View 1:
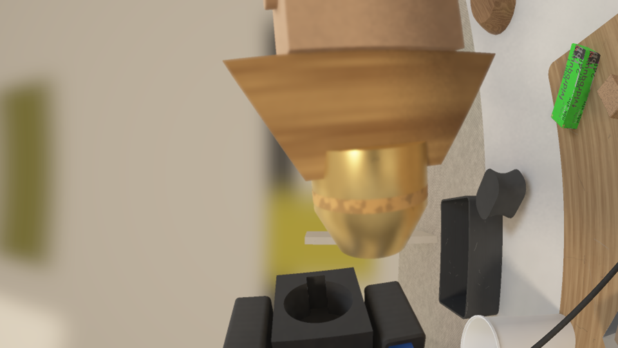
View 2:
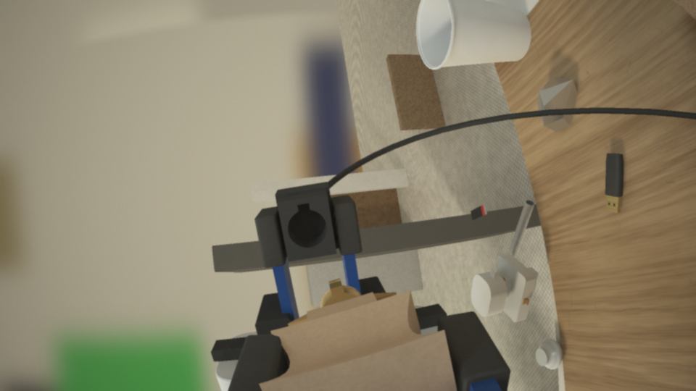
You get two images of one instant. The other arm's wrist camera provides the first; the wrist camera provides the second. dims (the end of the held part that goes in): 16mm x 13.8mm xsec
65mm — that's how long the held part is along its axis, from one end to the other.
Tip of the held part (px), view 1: (372, 244)
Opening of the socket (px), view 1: (318, 300)
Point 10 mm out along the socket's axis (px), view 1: (313, 260)
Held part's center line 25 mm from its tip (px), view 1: (358, 39)
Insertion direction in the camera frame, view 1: [0.10, 0.96, 0.28]
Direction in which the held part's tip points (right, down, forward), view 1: [0.09, 0.98, 0.19]
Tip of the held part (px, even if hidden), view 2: (341, 300)
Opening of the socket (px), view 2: (307, 228)
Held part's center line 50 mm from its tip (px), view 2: (361, 380)
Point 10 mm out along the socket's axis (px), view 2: (307, 236)
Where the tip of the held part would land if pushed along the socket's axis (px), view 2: (335, 275)
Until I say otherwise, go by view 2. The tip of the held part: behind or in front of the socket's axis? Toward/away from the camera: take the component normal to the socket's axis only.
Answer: Behind
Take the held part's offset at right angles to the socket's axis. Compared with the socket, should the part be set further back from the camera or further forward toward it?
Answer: Further forward
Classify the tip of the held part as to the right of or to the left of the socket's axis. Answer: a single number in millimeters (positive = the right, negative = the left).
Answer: +8.3
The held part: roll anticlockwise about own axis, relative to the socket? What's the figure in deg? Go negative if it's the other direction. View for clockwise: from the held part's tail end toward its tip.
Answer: +6.9
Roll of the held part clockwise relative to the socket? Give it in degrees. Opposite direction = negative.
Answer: -6.9
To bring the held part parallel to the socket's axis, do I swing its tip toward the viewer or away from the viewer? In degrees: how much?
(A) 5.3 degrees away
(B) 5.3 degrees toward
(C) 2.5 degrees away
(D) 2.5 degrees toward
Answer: B
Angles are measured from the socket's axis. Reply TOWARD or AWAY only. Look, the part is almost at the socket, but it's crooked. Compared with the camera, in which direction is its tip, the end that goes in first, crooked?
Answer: AWAY
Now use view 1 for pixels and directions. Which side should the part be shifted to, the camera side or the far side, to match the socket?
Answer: The far side, 19.3 mm.
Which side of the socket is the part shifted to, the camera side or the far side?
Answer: The camera side, 19.3 mm.
